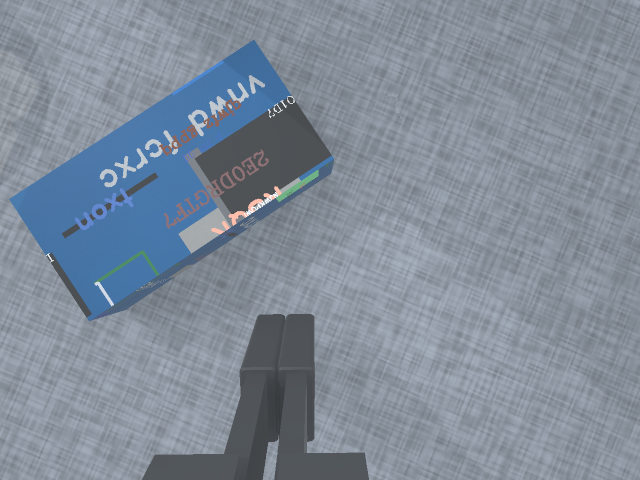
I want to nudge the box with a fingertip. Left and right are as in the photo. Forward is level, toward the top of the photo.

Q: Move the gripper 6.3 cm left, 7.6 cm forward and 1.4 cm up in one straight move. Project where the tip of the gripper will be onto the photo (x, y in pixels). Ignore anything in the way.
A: (77, 107)

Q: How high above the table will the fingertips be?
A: 3.3 cm

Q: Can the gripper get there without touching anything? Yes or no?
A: No
